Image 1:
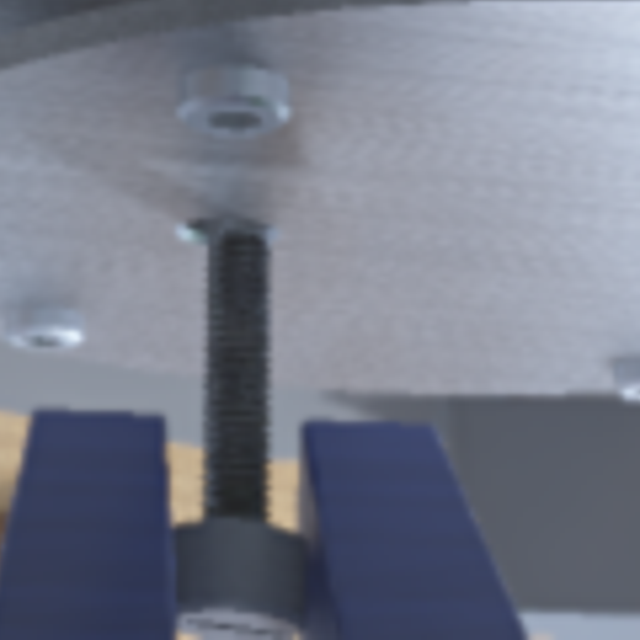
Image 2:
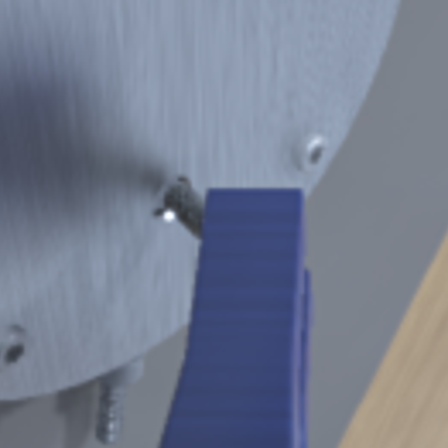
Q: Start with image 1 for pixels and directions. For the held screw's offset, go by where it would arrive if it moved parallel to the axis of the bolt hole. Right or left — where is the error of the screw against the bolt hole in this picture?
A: Right
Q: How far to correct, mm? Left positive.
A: 1 mm
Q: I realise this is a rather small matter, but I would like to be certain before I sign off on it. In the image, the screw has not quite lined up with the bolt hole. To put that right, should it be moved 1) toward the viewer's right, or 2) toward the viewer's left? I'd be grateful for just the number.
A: 2
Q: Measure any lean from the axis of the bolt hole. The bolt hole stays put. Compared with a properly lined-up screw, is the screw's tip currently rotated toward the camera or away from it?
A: The tip is rotated 6.6° away from the camera.
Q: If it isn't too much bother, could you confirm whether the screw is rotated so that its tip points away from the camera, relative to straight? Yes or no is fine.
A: Yes
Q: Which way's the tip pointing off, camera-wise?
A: Away from the camera.
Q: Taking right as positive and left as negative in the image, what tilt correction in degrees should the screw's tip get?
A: -1.8°
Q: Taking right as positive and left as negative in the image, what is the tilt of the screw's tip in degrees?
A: 1.8°
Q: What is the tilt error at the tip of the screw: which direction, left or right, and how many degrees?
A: Right, 1.8°
